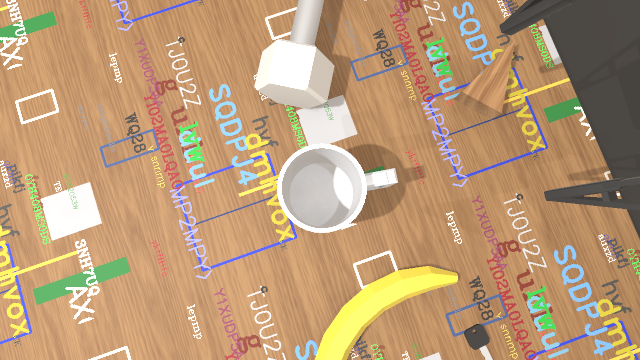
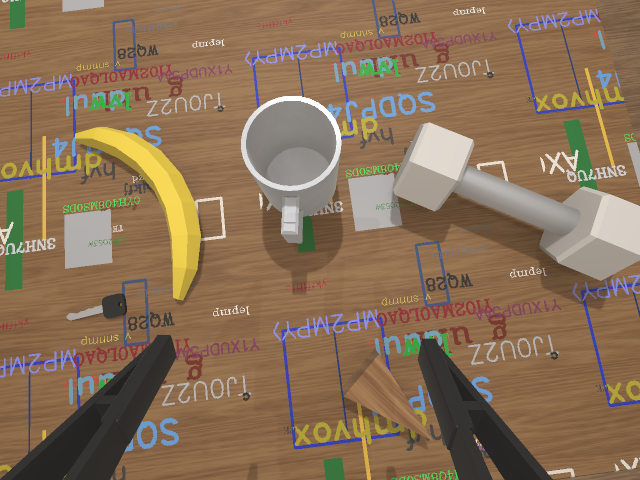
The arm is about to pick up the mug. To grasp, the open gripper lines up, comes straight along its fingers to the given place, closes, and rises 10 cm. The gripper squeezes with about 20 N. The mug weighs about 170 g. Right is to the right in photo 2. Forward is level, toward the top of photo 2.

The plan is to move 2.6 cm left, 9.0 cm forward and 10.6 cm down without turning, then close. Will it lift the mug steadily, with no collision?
Yes
